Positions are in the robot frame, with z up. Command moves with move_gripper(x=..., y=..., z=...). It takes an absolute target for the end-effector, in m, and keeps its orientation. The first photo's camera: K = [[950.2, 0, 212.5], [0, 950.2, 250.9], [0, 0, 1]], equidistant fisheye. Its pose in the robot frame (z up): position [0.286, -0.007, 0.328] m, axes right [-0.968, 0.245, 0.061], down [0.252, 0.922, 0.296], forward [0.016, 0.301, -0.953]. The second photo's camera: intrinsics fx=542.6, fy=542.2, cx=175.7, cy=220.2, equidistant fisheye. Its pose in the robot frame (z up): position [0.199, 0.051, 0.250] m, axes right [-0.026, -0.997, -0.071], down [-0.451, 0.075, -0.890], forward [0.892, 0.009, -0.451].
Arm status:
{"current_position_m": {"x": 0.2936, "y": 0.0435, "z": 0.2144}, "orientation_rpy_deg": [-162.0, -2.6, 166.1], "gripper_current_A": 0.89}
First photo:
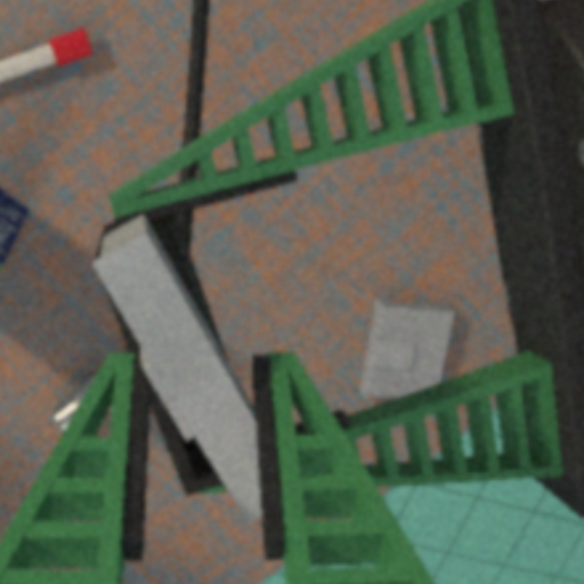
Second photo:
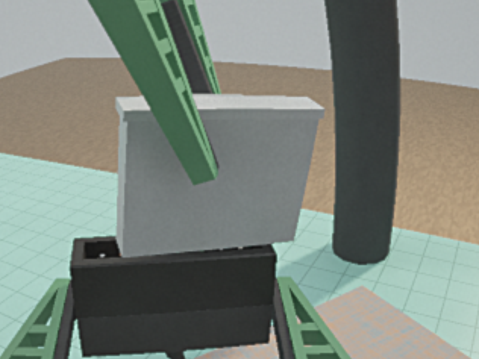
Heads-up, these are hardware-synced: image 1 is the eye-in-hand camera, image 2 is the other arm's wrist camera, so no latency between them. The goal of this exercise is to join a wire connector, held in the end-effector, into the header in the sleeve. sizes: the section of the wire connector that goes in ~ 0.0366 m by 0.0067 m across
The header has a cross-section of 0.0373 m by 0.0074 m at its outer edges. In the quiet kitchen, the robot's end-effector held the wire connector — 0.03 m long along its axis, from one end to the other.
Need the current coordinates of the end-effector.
{"x": 0.2936, "y": 0.0435, "z": 0.2144}
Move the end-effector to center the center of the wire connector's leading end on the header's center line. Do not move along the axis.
move_gripper(x=0.2962, y=0.0508, z=0.2148)
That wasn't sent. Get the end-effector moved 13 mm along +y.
move_gripper(x=0.2936, y=0.0565, z=0.2144)
